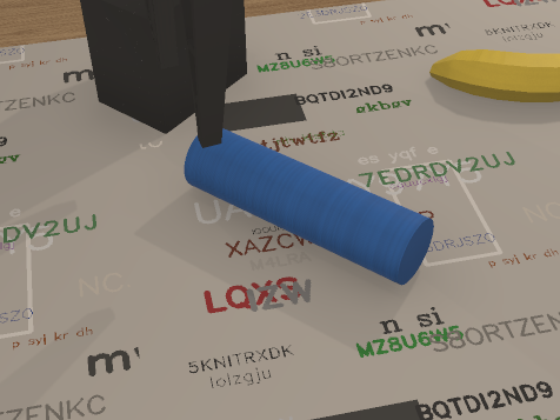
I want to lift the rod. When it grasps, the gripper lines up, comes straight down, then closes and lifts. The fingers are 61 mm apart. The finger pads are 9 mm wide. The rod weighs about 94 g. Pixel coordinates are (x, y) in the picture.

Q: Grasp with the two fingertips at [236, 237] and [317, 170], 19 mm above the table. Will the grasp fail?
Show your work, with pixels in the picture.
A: Way in: clear.
The fingers overlap it by 15 mm from their tips.
Width at the pads: 33 mm
Once gripped, the pads press on it about 10° from head-on.
Weight: about 94 g
Center of mass: [304, 201], 8 mm horizontally from the middle of where it's gripped
The pads can hold that.
Answer: No
